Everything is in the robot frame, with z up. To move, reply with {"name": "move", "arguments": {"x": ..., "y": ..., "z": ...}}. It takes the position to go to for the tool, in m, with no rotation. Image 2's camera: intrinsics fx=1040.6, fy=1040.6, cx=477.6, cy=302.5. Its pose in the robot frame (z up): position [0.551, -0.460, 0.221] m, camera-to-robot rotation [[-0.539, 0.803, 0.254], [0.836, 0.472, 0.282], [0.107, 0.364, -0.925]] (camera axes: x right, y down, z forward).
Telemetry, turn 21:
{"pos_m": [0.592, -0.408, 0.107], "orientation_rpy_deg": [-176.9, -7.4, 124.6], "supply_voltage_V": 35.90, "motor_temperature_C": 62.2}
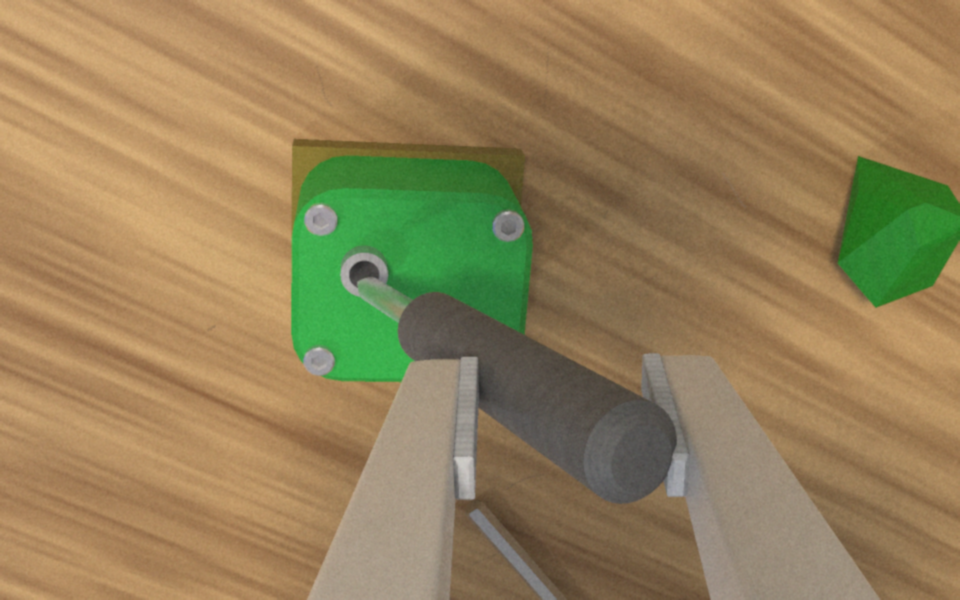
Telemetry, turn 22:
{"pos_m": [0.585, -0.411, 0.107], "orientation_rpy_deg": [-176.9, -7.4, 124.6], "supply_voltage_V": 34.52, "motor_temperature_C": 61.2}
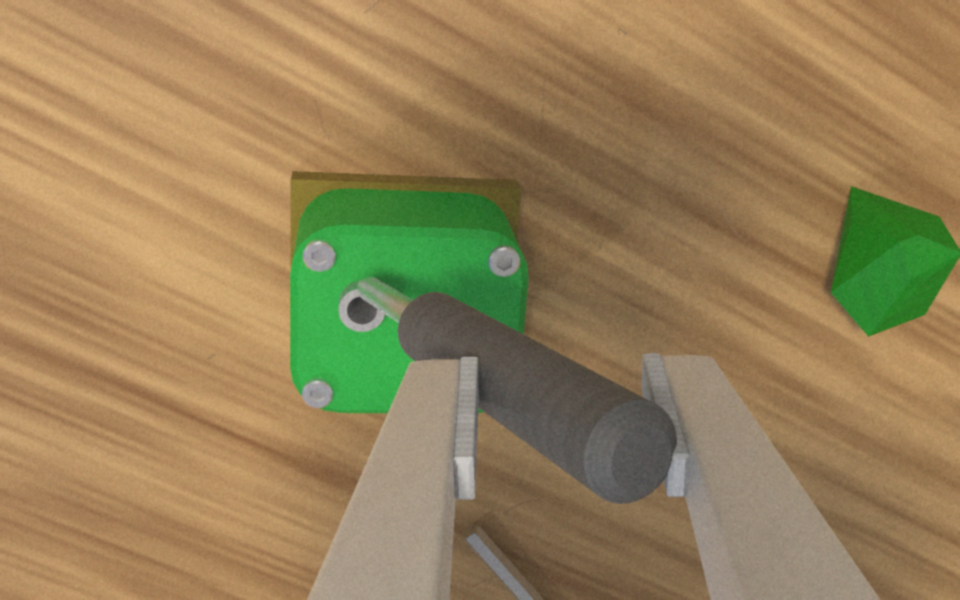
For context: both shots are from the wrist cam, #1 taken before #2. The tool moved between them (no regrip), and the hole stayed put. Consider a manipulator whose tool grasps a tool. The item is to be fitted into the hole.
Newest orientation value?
[-176.9, -7.4, 124.6]

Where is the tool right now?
[0.585, -0.411, 0.107]

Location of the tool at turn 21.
[0.592, -0.408, 0.107]
